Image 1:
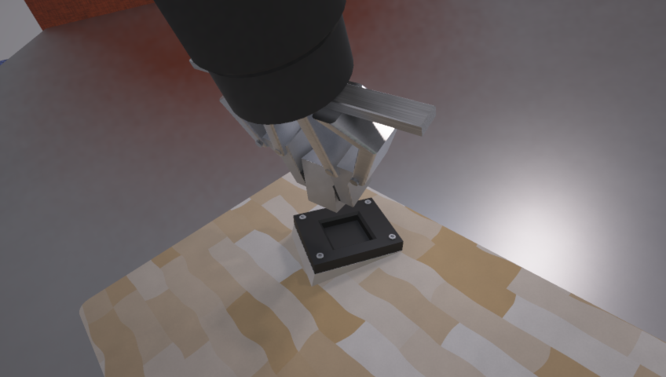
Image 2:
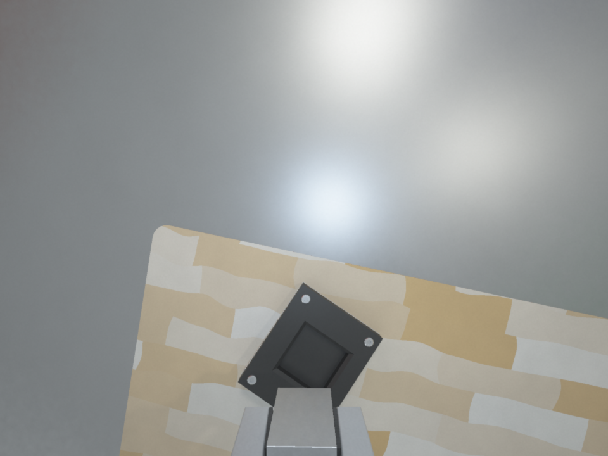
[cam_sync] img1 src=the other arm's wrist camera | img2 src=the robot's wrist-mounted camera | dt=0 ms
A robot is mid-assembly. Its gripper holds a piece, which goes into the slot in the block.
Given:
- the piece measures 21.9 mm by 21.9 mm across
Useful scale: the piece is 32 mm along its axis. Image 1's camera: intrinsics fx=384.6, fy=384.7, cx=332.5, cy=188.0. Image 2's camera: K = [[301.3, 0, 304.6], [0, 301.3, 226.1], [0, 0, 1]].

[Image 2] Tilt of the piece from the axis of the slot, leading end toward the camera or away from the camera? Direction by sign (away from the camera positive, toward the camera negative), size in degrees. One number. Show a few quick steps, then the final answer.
Leading end at (304, 413)
20 mm back along its center line: (302, 450)
If it were straight, that would be at (304, 445)
The difference has a component of 5.5 px away from the camera
At about 2.95 px/mm, that's 5.5 / 2.95 = 1.9 mm
Its rear end leans asin(1.9 / 20) = 5° that way, so its leading end points toward the camera
=> -5

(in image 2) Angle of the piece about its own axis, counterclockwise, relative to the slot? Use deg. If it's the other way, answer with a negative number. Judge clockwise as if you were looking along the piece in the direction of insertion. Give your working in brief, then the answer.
Across its leading end, its midline runs from (278, 413) to (330, 413)
Matched to the slot, that would run from (282, 398) to (325, 428)
So it's rolled about 34° counterclockwise
=> 34

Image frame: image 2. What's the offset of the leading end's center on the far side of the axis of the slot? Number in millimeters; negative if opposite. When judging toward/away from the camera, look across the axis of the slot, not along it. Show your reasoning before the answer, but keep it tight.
Image 2: leading end at (304, 413), slot at (312, 362)
Image 1: leading end at (332, 196), slot at (346, 229)
Let g be the gap along the axis, d the offset away from image 2's camera, and s the offset to the right in image 2
s ≈ -4.8 mm
In image 2 it looks 19.3 mm out along the axis: 0.36 g + 0.93 d + 0.04 s = 19.3
In image 1 it looks 20.2 mm out along the axis: 0.75 g - 0.56 d - 0.36 s = 20.2
Solving: g = 31.2 mm, d = 8.9 mm
=> 8.9

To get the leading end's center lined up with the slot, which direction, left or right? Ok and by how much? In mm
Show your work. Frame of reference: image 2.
Leading end at (304, 413), slot at (312, 362)
Gap along the axis ≈ 31.4 mm
Pushed straight in, it lands at (304, 379)
Its miss has a component of 9.1 px left
Scale that way ≈ 1.91 px/mm
Offset = 9.1 / 1.91 = 4.8 mm
=> 4.8 mm right
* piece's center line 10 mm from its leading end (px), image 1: (331, 184)
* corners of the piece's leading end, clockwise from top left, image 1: (308, 200), (329, 181), (357, 192), (336, 213)
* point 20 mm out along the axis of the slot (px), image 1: (346, 206)
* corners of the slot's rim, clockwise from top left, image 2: (305, 325), (349, 355), (320, 399), (276, 369)
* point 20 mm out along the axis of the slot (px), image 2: (314, 379)
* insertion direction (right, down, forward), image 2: [0.00, 0.06, 1.00]
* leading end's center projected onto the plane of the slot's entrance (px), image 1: (333, 233)
